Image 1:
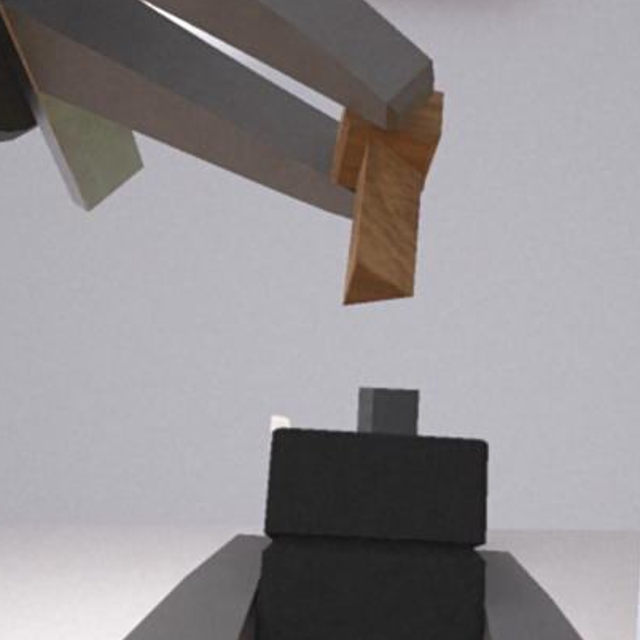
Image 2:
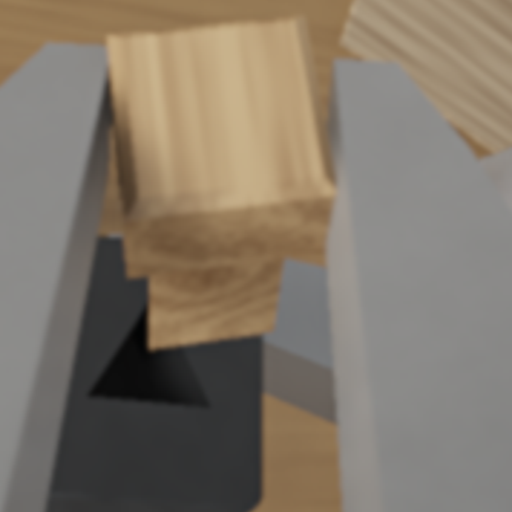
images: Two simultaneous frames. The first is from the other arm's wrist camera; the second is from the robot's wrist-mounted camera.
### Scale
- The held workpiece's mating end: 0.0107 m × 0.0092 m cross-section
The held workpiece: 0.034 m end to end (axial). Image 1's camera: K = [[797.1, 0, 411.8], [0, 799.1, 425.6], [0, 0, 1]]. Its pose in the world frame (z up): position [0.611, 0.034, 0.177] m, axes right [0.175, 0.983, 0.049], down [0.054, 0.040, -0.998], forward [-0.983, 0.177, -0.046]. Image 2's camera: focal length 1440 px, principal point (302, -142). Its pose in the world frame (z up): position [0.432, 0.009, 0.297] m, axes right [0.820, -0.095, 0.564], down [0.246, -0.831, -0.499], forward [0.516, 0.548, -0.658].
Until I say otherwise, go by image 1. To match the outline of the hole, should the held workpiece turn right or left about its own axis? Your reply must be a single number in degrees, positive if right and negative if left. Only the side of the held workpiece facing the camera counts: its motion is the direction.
-8
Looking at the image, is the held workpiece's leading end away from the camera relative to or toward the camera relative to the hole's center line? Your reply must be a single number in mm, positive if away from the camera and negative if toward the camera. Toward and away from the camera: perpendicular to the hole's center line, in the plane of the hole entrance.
0.7
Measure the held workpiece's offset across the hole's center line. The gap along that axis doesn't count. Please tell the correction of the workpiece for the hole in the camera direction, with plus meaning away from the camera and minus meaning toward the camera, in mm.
-0.7 mm
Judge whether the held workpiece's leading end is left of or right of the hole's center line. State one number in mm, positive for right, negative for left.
-2.2
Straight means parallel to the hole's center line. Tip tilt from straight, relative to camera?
15° toward the camera.
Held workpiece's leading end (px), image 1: (370, 289)
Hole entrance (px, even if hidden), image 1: (377, 450)
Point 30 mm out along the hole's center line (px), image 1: (389, 239)
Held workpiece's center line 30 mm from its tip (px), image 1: (386, 133)
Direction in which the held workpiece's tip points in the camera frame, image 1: [-0.06, 0.89, -0.46]
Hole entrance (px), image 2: (151, 364)
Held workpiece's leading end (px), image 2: (207, 306)
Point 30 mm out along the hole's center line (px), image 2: (241, 251)
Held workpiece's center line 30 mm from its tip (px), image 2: (218, 137)
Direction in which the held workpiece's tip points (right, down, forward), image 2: [-0.08, 0.64, 0.77]
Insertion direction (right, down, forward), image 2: [-0.33, 0.58, 0.75]
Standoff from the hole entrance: 22.6 mm
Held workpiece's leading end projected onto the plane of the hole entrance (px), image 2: (142, 386)
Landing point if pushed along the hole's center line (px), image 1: (361, 450)
